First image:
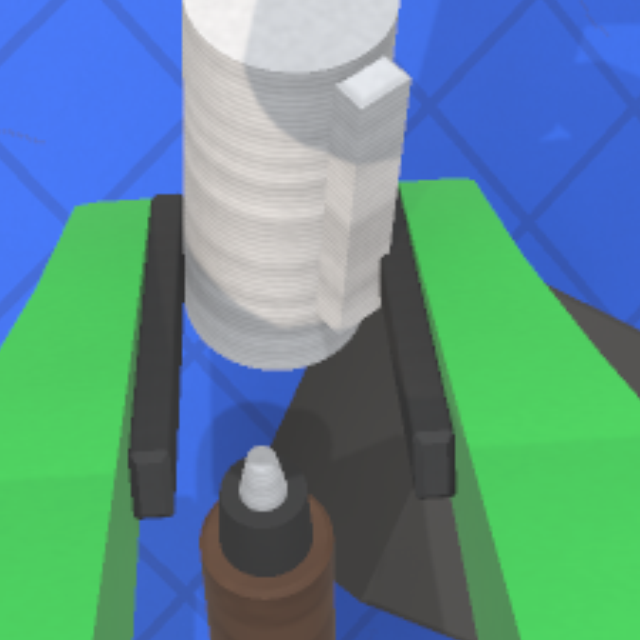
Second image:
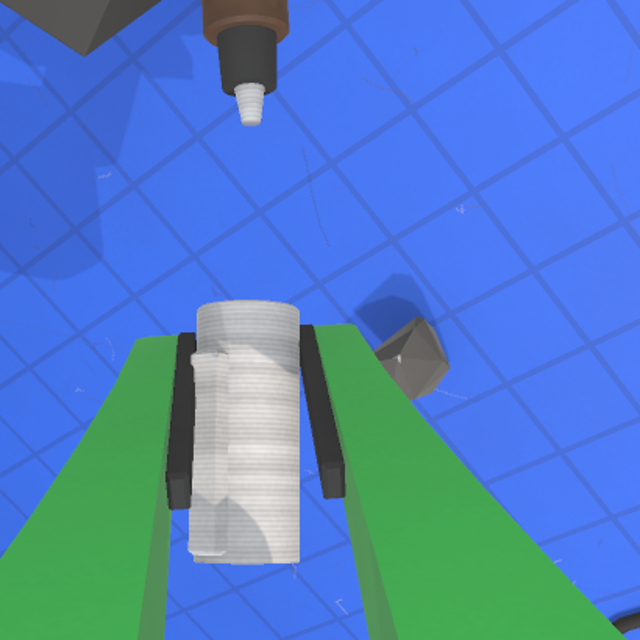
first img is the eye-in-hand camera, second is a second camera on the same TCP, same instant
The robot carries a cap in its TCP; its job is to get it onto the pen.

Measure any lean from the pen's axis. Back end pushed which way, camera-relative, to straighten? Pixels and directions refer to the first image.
Away from the camera.

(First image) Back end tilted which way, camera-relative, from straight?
Toward the camera.

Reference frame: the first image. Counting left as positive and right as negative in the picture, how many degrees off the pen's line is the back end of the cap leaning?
-3°

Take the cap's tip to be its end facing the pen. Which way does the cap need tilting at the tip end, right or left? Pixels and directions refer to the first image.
Right

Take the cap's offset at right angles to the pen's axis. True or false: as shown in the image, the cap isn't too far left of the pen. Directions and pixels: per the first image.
True

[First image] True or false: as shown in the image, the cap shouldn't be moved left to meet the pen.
False

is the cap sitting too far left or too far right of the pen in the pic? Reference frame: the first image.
too far right

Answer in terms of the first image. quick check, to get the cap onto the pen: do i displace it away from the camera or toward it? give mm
away from the camera, 3.1 mm

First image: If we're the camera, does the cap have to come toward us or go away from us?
away from us

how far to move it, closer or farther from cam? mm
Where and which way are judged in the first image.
farther, 3.1 mm
